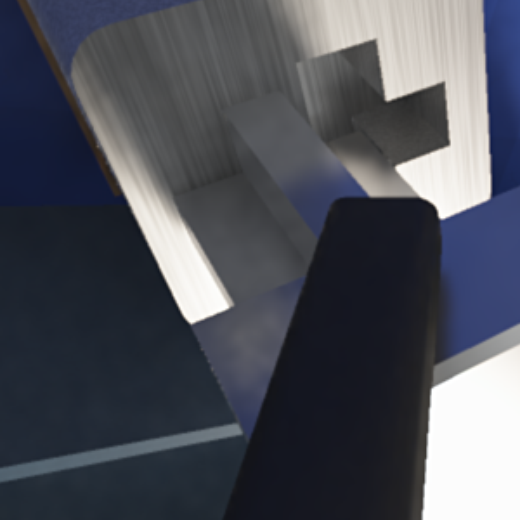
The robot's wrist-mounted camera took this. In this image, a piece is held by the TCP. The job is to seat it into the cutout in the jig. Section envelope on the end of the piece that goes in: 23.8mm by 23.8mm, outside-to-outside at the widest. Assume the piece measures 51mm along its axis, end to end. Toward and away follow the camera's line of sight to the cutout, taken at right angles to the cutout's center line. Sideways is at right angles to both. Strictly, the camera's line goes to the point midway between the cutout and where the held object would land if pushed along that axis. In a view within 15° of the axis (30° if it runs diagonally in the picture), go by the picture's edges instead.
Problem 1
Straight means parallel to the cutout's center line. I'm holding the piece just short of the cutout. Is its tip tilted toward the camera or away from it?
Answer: Away from the camera.
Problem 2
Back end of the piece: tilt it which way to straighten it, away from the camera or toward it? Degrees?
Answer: Away from the camera, 1.8°
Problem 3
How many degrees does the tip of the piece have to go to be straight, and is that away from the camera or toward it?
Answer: 1.8°, toward the camera
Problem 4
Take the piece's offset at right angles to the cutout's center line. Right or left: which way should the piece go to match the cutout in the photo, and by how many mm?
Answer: Right, 10.7 mm
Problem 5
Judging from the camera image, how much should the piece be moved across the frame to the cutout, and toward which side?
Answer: 10.7 mm toward the right
